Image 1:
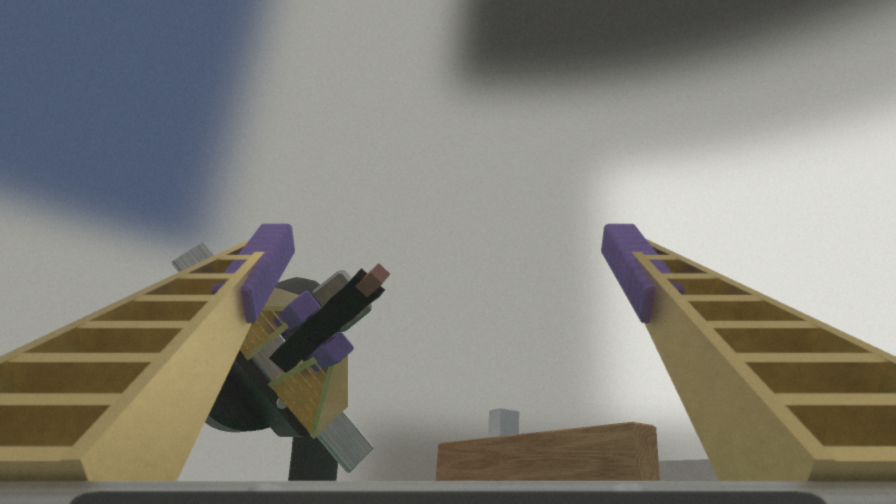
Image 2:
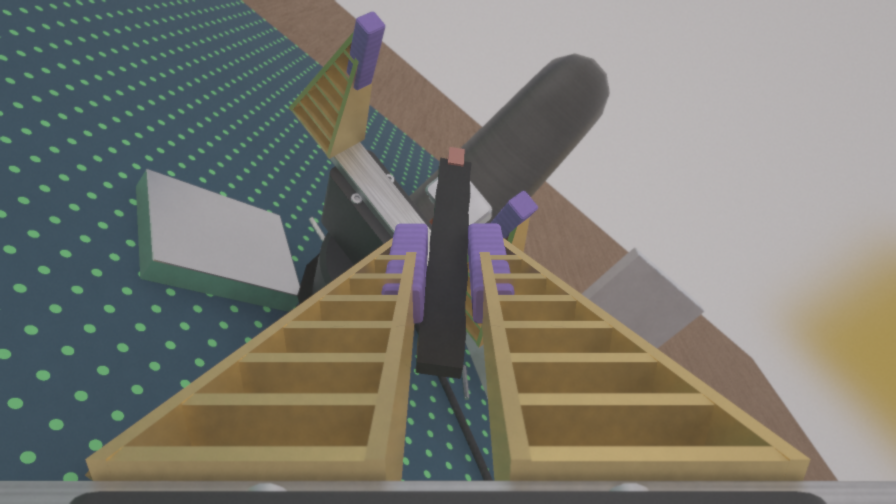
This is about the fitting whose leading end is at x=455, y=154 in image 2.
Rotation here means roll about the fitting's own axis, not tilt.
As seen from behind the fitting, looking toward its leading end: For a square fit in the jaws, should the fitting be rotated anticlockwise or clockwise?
Anticlockwise

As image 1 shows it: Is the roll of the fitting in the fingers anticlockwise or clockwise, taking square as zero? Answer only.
Anticlockwise

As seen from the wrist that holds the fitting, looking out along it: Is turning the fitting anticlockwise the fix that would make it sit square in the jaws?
Yes
